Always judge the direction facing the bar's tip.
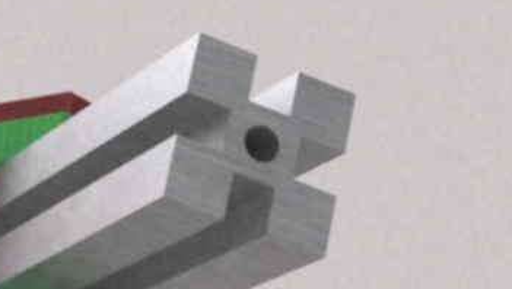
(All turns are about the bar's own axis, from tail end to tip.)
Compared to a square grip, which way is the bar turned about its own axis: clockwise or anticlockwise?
Clockwise
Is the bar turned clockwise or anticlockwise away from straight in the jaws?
Clockwise
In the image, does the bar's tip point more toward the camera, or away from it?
Toward
